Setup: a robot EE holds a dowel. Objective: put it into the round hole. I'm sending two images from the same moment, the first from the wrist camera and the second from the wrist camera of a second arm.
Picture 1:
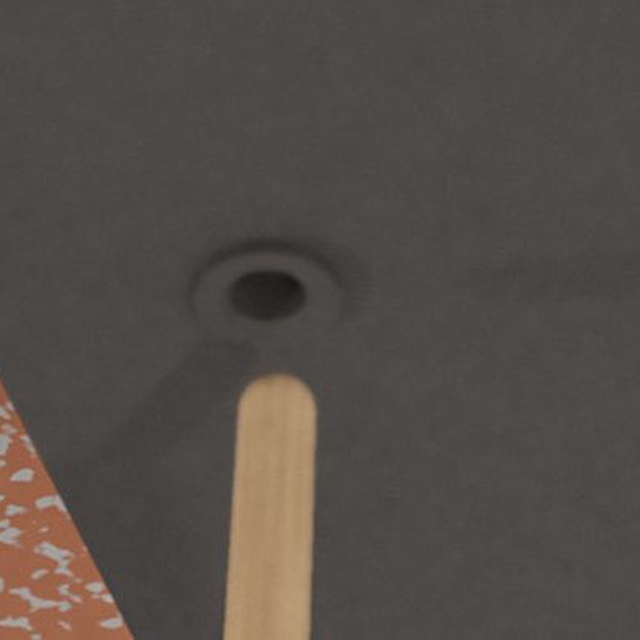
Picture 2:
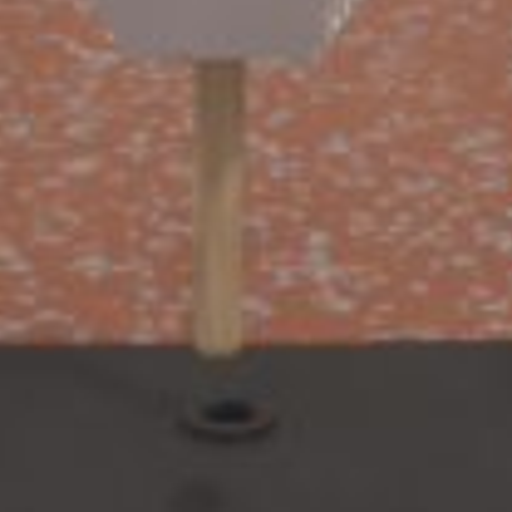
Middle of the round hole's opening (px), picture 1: (267, 301)
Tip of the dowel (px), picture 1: (278, 382)
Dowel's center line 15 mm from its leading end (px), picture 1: (269, 584)
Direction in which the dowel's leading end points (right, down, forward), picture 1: [0.00, -0.72, 0.69]
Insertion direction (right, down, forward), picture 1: [-0.04, -0.72, 0.69]
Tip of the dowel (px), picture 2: (217, 357)
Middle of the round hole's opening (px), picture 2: (228, 410)
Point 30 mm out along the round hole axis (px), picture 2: (227, 124)
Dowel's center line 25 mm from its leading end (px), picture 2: (218, 113)
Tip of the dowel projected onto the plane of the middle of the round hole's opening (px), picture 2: (217, 413)
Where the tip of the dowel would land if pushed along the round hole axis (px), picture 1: (278, 311)
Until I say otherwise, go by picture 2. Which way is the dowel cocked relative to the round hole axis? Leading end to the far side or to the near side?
Near side
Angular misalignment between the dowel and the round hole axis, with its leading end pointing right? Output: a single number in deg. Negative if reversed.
-1
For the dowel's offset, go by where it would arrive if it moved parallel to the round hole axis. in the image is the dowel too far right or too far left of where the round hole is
too far left
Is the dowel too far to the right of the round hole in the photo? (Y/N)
N
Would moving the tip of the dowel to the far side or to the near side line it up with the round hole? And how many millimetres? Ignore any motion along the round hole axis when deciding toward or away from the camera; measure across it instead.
Far side, 1 mm
